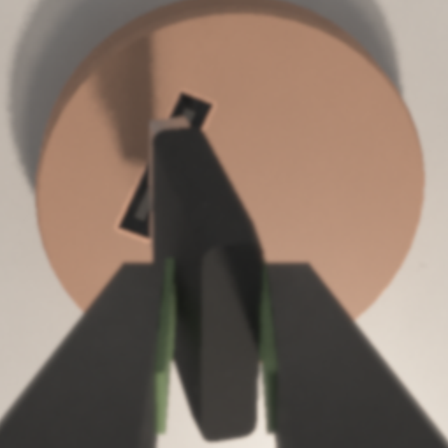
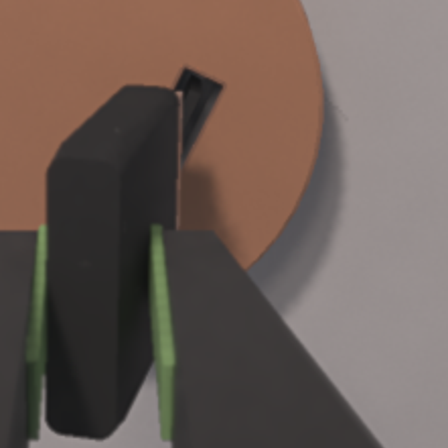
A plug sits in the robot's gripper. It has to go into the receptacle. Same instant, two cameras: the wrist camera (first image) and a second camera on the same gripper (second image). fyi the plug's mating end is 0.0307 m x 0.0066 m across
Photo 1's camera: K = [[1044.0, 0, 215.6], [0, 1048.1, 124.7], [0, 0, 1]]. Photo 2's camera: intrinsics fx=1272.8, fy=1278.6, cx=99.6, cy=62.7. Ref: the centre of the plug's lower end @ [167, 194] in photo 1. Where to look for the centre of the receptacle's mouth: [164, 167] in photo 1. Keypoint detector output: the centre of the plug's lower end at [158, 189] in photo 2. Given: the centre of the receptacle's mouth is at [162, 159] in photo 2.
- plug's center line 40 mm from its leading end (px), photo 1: [221, 323]
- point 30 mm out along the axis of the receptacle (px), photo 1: [172, 237]
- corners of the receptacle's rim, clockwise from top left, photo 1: [181, 90], [214, 104], [149, 240], [116, 228]
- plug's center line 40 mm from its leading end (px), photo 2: [93, 283]
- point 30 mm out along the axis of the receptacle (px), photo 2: [153, 234]
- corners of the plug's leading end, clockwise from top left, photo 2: [139, 88], [182, 91], [177, 288], [135, 284]
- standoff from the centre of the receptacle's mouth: 13.1 mm
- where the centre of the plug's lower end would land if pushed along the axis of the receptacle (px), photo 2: [162, 159]
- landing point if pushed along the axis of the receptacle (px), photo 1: [164, 166]

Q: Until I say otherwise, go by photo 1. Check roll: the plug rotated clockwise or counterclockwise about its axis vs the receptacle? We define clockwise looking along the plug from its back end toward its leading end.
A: counterclockwise

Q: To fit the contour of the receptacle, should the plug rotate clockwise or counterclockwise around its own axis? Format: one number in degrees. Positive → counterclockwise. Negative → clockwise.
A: -25

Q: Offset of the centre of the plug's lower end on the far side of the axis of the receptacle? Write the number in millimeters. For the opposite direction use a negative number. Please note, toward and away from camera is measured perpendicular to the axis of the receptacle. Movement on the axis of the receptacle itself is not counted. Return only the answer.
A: -0.1

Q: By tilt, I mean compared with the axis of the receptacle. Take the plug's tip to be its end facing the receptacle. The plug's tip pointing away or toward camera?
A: toward

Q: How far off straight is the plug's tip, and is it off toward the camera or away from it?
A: 5°, toward the camera

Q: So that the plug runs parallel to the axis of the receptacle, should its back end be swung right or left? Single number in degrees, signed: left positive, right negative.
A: 9

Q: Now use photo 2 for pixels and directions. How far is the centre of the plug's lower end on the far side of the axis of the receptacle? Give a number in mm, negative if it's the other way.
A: 0.1

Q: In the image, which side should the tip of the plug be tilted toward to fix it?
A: Left
